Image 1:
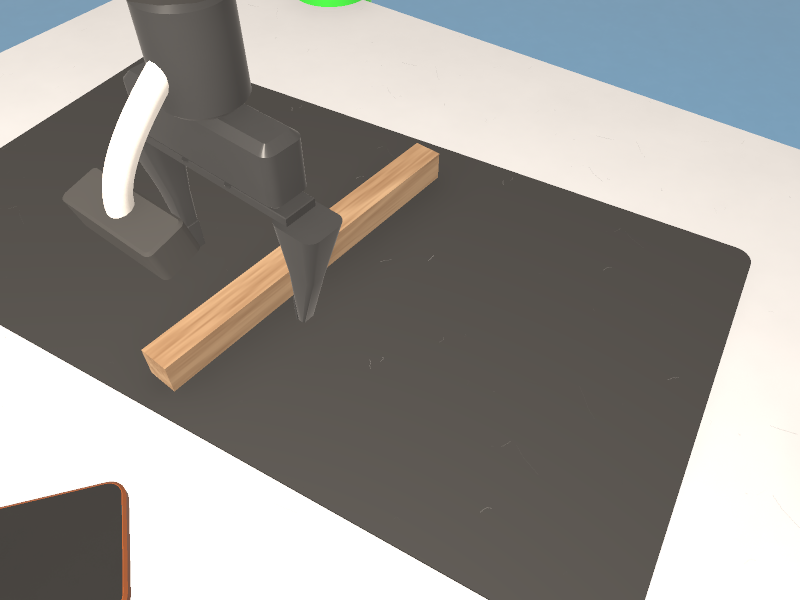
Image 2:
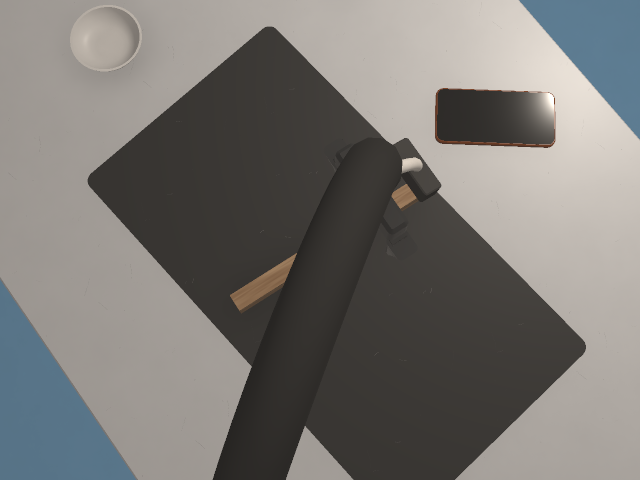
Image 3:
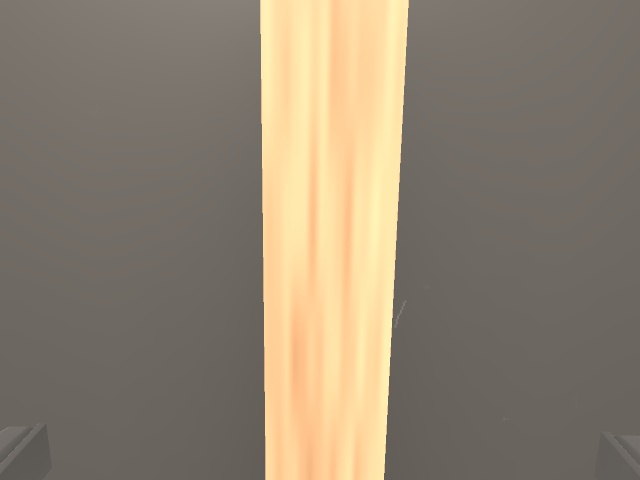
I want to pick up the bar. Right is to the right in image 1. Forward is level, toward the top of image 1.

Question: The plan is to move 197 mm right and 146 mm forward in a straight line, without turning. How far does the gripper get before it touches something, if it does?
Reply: All the way
